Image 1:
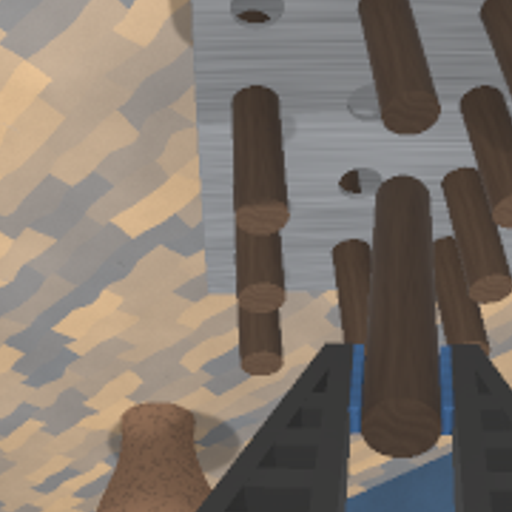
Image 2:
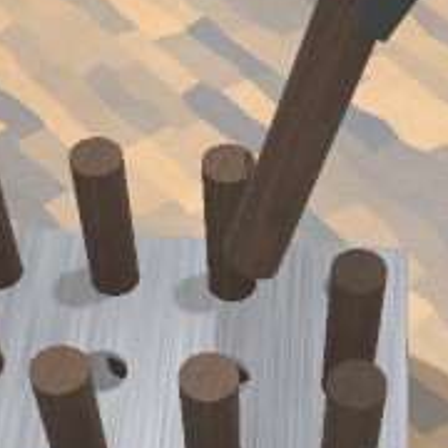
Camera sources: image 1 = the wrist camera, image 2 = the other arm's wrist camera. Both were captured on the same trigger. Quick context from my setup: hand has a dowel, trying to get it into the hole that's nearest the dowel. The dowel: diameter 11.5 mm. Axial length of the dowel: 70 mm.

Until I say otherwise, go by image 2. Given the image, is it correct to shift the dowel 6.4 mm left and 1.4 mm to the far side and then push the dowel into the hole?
No. Tilt the dowel's rear end 19 deg left and 10 deg to the near side, pivoting on its tip. Then make that move, and slide it straight in.
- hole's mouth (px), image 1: (371, 102)
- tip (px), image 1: (402, 200)
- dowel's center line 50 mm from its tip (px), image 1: (402, 343)
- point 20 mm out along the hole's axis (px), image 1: (382, 158)
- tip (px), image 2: (251, 259)
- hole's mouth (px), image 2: (224, 376)
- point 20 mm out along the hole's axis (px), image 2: (221, 319)
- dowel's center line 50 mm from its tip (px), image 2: (345, 25)
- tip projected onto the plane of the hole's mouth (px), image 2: (252, 381)
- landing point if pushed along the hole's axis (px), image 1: (377, 82)

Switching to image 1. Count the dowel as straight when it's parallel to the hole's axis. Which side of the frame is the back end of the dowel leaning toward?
Left

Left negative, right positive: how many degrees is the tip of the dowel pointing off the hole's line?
6°
